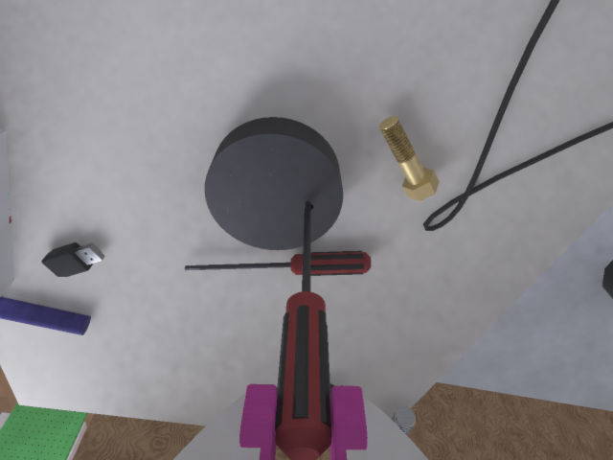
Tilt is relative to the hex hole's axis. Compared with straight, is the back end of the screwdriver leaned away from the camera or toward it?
Toward the camera
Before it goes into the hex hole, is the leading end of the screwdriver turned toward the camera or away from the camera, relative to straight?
away
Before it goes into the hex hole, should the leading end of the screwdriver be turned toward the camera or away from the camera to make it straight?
toward
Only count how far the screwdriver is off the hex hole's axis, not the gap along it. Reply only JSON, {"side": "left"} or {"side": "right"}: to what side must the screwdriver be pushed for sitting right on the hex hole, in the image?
{"side": "right"}
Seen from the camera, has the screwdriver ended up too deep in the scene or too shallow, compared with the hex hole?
Too shallow
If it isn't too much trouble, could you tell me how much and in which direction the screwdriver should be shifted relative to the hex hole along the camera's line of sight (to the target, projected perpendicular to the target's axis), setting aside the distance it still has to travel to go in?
3.2 mm away from the camera
